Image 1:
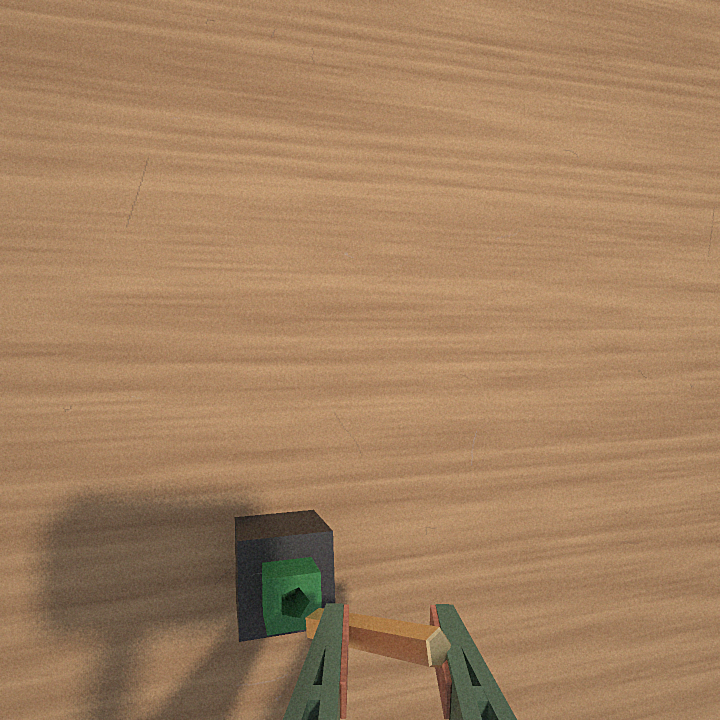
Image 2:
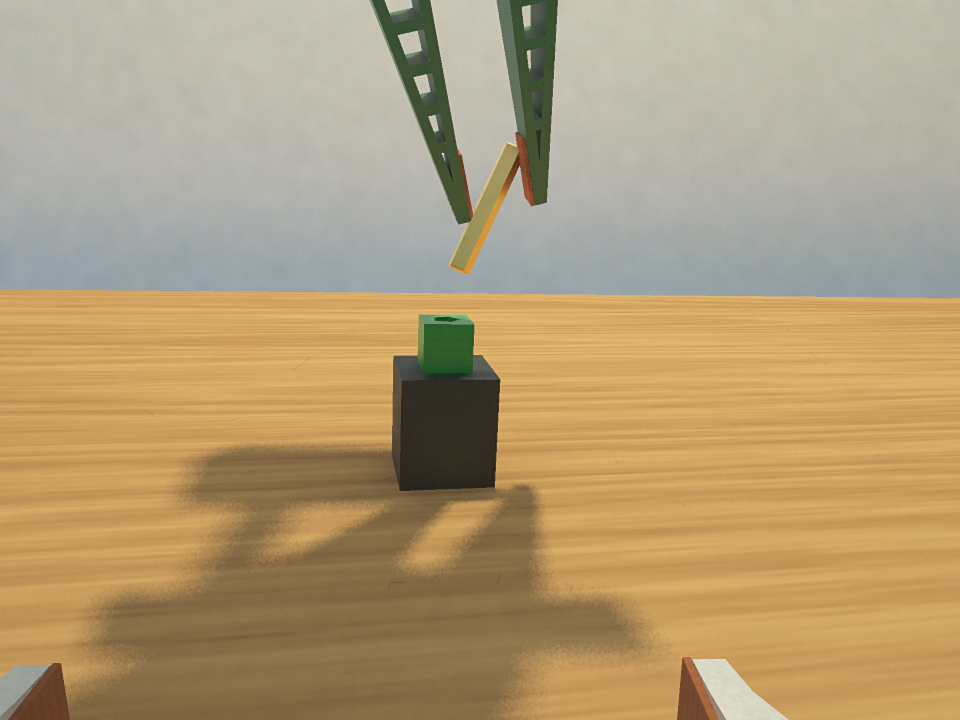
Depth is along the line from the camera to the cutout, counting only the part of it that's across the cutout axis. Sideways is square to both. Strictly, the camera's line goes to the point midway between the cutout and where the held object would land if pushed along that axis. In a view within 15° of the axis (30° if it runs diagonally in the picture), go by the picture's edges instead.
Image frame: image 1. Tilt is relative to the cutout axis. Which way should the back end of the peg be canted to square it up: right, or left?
It should be canted left.

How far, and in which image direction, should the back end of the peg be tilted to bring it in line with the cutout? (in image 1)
27° to the left

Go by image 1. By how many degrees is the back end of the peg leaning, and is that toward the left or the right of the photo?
27°, toward the right.

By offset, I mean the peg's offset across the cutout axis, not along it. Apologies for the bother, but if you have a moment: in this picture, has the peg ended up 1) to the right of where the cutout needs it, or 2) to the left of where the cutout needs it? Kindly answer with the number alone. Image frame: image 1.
1

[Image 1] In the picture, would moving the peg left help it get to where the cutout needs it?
Yes

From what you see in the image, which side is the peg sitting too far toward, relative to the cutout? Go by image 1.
The right
